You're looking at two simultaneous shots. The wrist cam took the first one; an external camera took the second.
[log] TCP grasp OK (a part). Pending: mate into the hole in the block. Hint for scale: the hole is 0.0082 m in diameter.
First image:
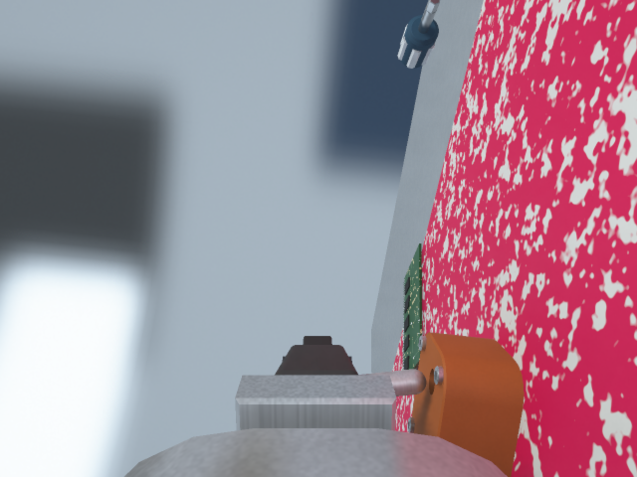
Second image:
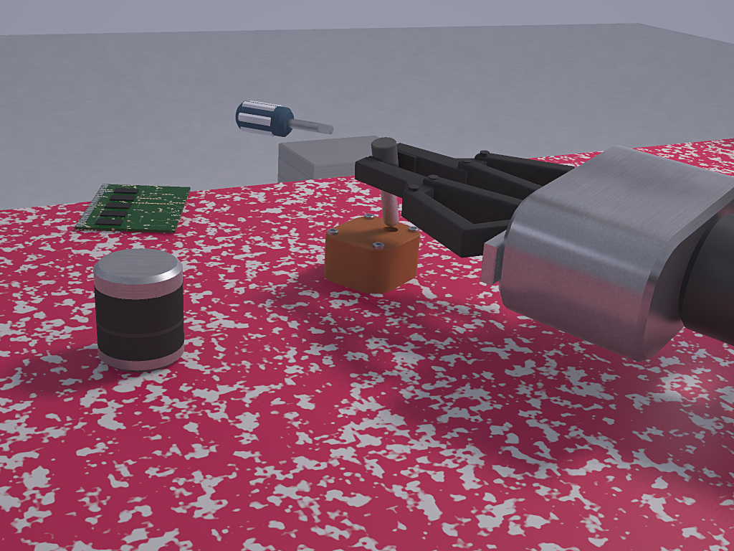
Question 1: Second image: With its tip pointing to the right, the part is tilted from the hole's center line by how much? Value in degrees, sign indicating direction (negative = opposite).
8
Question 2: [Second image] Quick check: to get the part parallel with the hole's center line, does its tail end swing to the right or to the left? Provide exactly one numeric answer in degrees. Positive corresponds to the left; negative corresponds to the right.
-8
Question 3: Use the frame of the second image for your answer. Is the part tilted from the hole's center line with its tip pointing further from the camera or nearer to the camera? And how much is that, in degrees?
Further, 11 degrees
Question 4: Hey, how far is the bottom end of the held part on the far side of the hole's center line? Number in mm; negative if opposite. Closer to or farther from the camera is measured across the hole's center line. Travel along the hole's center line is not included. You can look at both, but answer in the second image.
0.1
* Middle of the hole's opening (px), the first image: (431, 381)
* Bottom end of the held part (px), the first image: (426, 380)
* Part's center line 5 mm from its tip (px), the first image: (410, 382)
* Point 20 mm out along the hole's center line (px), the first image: (369, 374)
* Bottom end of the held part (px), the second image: (391, 225)
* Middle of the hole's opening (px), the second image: (390, 229)
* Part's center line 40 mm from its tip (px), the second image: (384, 154)
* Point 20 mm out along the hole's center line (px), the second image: (392, 191)
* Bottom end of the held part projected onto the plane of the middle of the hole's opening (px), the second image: (391, 229)
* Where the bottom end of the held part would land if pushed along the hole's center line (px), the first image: (432, 381)
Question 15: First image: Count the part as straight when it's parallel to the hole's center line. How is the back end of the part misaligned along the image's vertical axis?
Tilted down
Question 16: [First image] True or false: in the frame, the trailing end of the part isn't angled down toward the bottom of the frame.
False
